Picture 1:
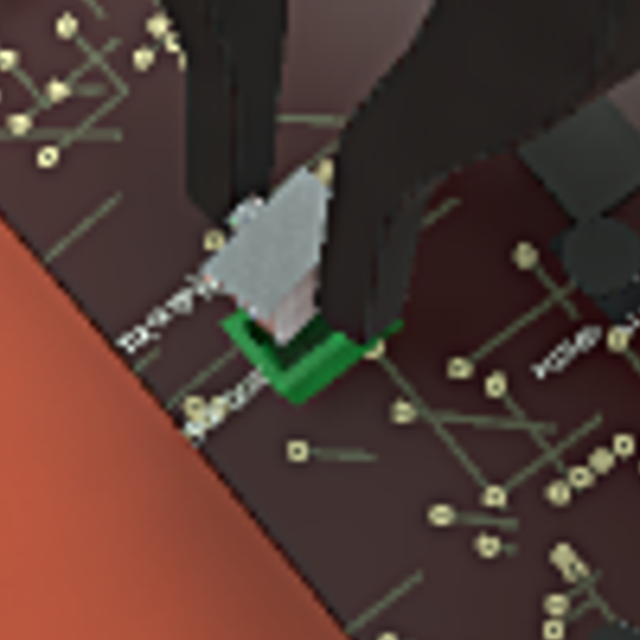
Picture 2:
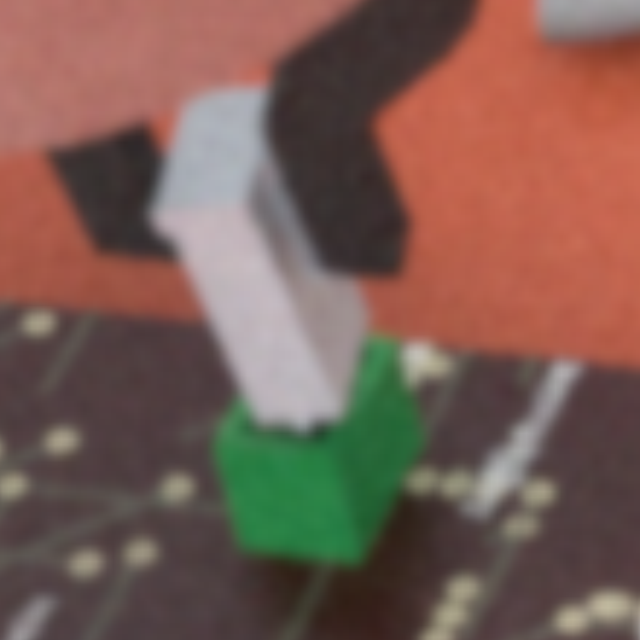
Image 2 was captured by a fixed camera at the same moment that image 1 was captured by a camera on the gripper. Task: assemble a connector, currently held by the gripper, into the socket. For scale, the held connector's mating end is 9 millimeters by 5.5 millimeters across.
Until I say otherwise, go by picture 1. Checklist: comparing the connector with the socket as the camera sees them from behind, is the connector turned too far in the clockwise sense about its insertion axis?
No
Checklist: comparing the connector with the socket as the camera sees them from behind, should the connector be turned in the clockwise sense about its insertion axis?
Yes
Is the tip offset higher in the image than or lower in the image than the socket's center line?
Higher
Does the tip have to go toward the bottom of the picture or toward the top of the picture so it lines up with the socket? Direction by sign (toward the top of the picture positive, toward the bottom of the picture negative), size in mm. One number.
-2.3
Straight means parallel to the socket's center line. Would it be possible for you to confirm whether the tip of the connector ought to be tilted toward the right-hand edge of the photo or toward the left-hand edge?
It ought to be tilted toward the right-hand edge.
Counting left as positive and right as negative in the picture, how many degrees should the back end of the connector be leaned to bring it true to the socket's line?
8.0°
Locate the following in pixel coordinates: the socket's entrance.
[303, 316]
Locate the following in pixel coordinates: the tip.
[297, 285]
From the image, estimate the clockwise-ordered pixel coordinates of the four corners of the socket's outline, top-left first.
[240, 325], [325, 258], [367, 307], [282, 375]
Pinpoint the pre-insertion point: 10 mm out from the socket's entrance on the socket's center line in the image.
[279, 298]
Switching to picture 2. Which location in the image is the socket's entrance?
[307, 390]
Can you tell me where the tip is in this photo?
[316, 372]
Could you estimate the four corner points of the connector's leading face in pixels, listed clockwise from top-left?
[289, 325], [371, 318], [343, 420], [260, 427]
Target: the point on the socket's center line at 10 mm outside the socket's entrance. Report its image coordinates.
[277, 268]
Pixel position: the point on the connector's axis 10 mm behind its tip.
[265, 259]
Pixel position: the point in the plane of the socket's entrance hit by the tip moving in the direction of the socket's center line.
[324, 407]
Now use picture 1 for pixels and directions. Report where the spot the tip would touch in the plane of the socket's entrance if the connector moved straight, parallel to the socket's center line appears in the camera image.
[304, 290]
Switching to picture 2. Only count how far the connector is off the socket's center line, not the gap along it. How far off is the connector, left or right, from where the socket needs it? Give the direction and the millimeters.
0.8 mm right
